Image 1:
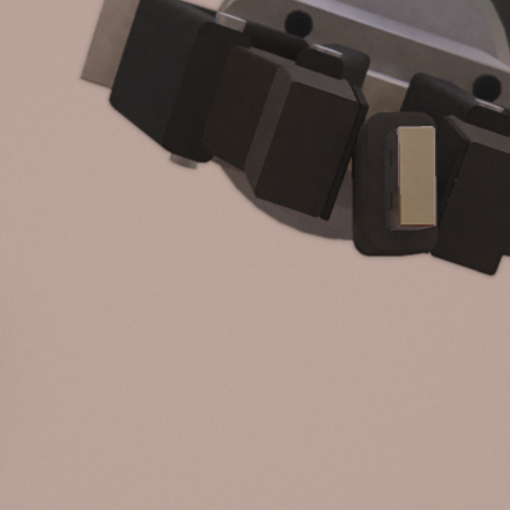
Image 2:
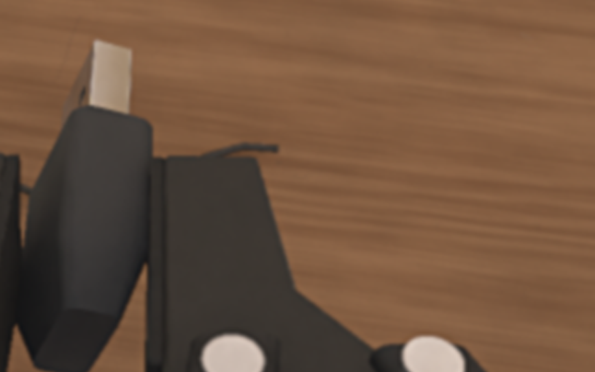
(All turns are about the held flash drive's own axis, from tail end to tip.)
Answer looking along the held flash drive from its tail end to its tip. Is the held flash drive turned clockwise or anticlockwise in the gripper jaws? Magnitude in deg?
clockwise, 19°

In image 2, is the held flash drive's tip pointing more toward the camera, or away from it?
away

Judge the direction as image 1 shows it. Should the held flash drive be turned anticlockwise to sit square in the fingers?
no

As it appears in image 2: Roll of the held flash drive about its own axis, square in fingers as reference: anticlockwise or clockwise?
clockwise

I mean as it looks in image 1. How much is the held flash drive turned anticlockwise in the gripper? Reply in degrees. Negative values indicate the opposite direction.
19
